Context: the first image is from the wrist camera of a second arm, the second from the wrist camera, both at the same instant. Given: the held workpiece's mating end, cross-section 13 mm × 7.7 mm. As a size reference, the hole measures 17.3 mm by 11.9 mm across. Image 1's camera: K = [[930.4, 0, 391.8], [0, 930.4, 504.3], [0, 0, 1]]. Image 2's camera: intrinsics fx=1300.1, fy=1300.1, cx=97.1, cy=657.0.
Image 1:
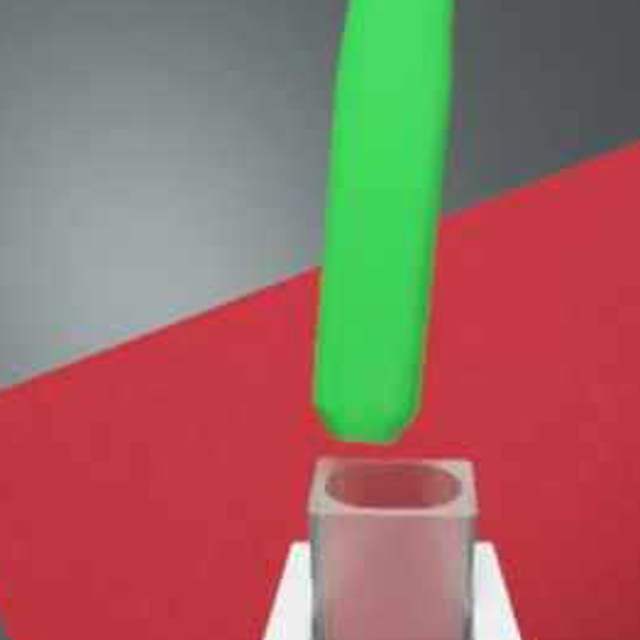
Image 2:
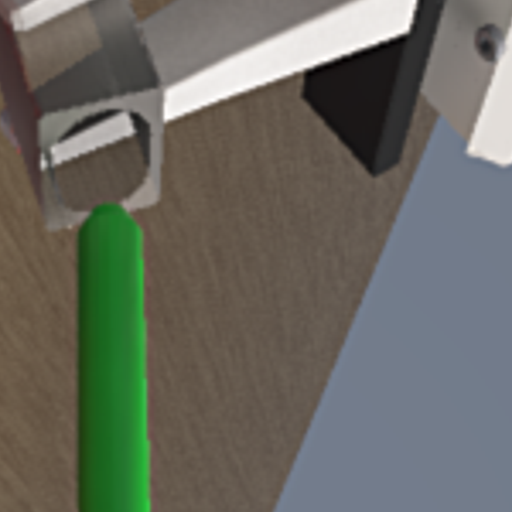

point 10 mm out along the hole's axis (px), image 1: [394, 412]

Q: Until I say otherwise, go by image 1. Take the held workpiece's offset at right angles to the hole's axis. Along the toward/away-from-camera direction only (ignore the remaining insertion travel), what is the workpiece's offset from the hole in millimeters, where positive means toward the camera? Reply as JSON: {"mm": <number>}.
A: {"mm": -1.1}

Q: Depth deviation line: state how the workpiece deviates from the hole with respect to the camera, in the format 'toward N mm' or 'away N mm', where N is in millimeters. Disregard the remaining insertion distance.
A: away 1.1 mm
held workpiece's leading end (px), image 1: [362, 438]
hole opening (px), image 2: [102, 163]

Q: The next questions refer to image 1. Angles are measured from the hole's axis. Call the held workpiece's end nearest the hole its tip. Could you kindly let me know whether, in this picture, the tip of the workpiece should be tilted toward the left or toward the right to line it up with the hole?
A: The tip should be tilted toward the right.

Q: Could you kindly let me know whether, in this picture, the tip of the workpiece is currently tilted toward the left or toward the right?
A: The tip is tilted toward the left.
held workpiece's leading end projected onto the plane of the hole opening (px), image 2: [95, 186]
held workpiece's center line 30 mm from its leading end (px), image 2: [112, 437]
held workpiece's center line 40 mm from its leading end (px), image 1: [393, 92]

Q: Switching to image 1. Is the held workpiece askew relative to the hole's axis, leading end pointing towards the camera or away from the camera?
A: towards

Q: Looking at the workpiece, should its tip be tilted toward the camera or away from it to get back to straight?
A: away
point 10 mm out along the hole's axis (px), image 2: [126, 230]
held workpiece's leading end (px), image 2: [109, 226]
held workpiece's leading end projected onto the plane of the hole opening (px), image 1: [362, 481]
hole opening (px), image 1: [393, 485]

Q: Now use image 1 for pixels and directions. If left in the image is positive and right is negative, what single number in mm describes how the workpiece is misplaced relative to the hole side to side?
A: +3.9 mm

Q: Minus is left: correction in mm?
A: 3.9 mm
